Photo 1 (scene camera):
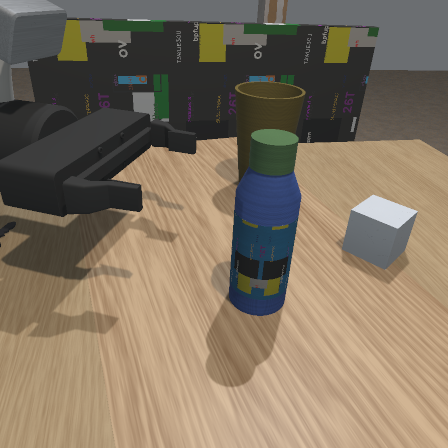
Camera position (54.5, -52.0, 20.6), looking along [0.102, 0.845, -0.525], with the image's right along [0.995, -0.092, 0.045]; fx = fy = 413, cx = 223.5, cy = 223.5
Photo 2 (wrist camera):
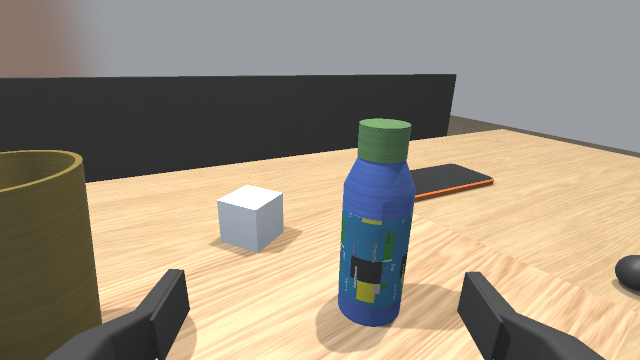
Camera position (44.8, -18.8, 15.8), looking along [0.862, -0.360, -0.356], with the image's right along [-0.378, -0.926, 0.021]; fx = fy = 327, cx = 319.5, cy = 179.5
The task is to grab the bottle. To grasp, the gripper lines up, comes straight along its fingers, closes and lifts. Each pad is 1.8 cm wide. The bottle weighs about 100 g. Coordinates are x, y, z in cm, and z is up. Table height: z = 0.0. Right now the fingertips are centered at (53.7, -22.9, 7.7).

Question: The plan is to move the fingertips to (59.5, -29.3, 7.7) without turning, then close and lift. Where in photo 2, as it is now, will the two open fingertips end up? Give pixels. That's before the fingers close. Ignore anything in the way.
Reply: (302, 201) and (471, 203)

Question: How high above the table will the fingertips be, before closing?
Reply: 7.7 cm

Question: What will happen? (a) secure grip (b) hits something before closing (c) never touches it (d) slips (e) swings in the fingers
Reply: a

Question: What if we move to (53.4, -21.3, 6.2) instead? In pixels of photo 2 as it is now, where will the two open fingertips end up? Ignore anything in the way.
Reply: (144, 341) and (427, 342)
